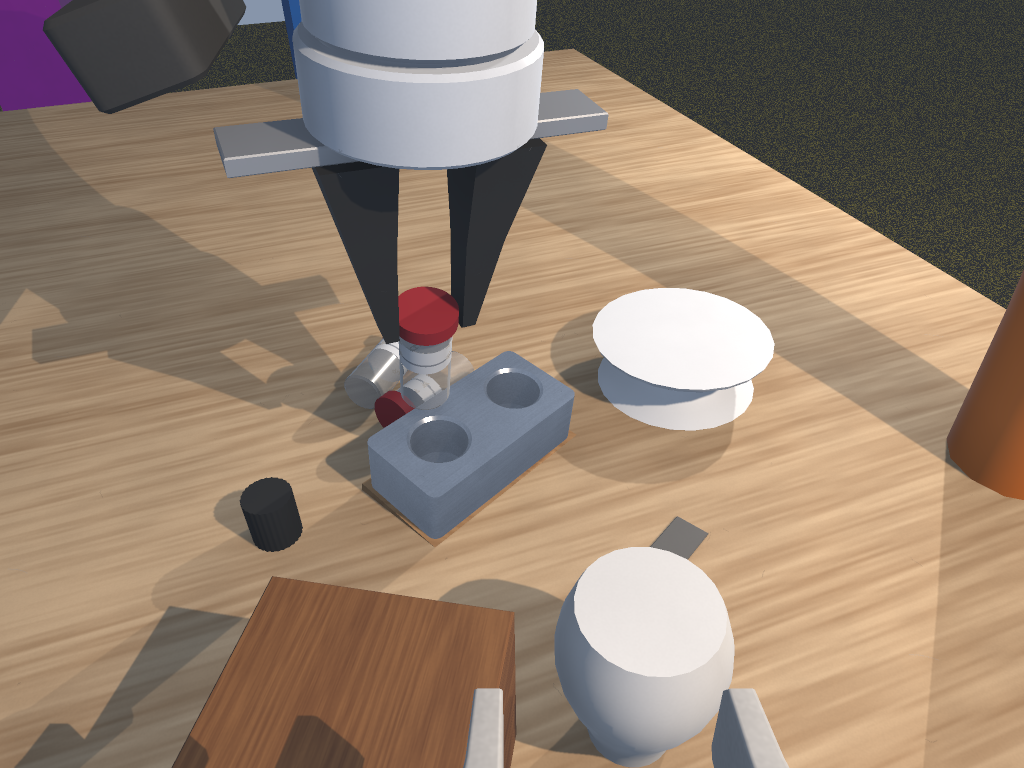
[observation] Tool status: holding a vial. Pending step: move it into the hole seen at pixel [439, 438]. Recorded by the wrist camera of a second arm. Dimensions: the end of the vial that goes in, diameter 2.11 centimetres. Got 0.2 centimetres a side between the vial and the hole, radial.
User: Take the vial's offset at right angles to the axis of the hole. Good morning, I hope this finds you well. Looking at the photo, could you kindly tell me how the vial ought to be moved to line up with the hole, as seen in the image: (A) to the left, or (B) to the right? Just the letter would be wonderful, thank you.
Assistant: B

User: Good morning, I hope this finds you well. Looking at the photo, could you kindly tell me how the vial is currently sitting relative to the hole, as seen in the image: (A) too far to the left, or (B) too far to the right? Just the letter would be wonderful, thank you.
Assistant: A

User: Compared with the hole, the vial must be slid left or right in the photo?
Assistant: Right

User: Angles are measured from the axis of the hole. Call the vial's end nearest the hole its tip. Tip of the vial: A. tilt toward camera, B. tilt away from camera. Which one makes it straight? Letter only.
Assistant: A

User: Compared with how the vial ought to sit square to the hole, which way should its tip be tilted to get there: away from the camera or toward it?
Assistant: Toward it

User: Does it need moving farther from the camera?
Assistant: No.

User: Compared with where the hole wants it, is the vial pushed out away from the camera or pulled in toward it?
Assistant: Pushed out
